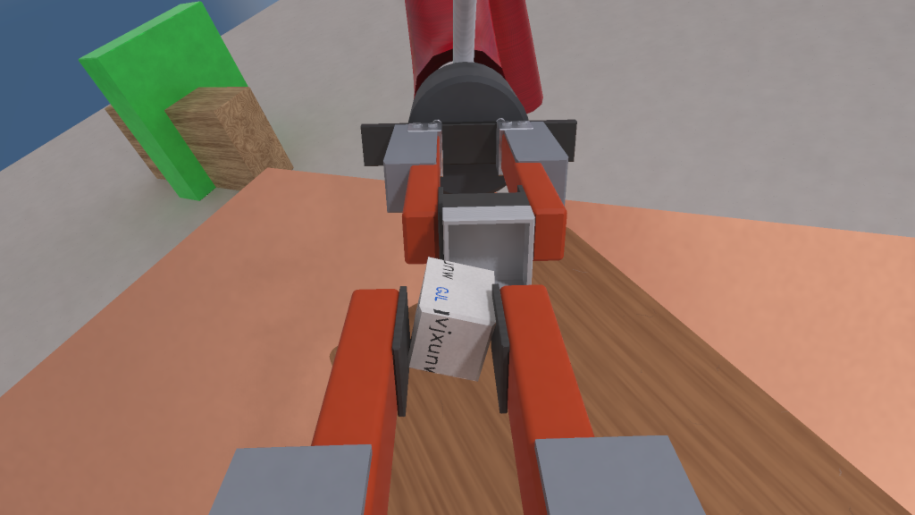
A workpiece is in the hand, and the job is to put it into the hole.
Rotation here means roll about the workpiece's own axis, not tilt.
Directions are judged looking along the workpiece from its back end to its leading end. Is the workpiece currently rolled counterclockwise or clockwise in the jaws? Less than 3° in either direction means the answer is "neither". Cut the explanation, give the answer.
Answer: Clockwise
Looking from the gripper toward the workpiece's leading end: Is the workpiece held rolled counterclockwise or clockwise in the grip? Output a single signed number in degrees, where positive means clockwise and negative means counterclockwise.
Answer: +14
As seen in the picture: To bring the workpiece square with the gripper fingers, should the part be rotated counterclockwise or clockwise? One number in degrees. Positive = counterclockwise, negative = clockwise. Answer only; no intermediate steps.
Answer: +14
